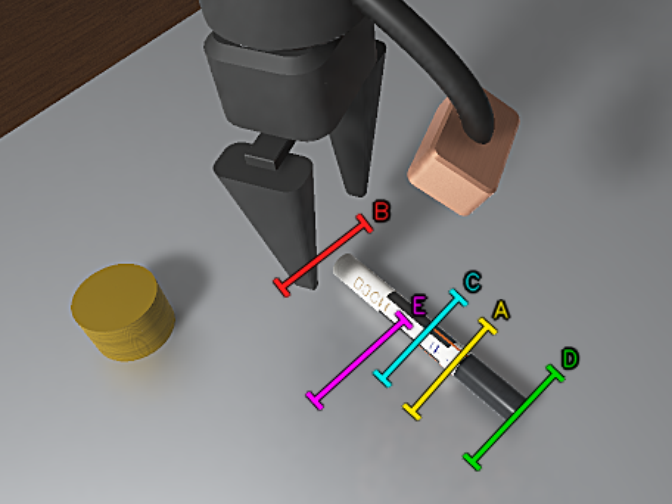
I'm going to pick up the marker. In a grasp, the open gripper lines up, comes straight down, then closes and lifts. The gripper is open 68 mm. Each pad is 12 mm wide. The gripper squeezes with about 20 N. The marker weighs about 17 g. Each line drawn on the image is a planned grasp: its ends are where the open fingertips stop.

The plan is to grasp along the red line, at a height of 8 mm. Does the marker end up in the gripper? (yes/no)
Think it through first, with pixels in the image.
Open fingertips: [281, 287] and [364, 223]
Way in: clear.
Between the pads: nothing. They close 8 mm to the side of it.
Answer: no
